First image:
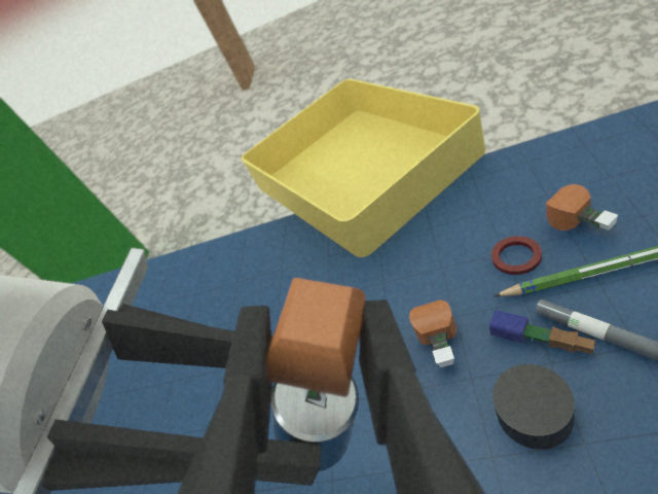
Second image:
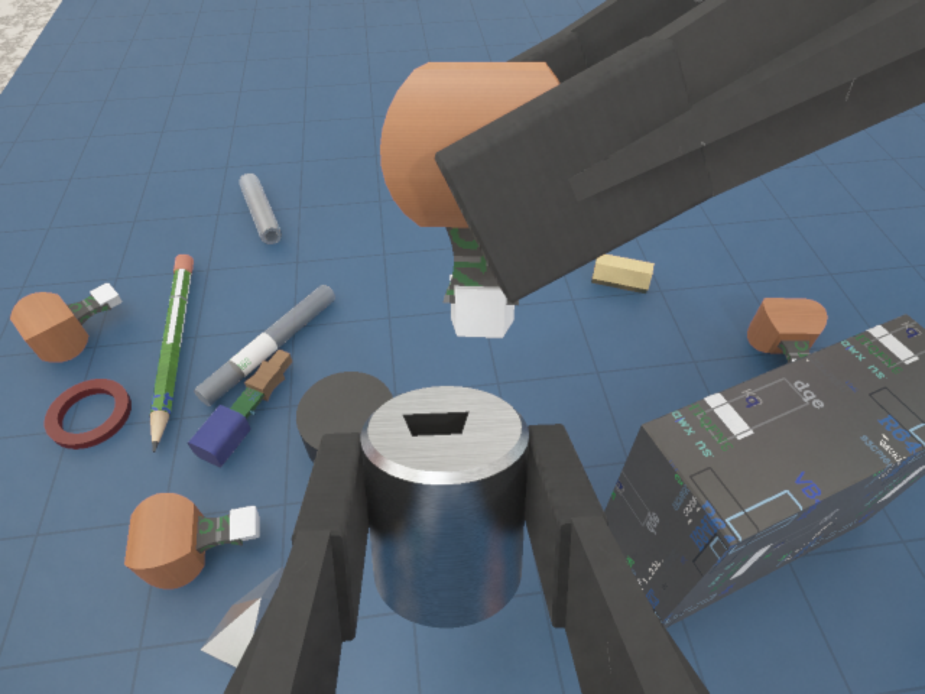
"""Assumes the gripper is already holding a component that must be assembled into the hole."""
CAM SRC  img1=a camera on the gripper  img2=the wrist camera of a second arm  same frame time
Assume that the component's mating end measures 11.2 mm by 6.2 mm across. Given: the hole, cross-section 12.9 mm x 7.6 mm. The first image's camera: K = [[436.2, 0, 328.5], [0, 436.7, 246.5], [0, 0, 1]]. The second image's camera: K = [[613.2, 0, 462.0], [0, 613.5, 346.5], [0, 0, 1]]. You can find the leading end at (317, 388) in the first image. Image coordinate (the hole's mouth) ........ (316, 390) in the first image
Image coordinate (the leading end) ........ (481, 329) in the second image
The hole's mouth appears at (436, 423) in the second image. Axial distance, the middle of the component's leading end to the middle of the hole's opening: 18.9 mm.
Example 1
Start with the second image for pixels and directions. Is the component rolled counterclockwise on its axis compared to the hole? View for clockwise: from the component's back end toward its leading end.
no
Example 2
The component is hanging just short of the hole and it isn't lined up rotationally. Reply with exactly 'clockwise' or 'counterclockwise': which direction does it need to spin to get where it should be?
counterclockwise
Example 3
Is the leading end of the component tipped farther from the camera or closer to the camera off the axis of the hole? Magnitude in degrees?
2.2 deg farther
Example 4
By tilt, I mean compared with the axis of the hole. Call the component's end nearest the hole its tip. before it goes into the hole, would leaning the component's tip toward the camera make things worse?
no
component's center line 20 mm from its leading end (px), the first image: (317, 356)
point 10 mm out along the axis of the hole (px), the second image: (435, 376)
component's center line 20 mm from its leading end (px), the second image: (482, 216)
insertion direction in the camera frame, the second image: [0.01, 0.90, 0.44]
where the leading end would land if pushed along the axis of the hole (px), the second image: (480, 421)
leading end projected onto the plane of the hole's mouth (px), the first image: (315, 413)
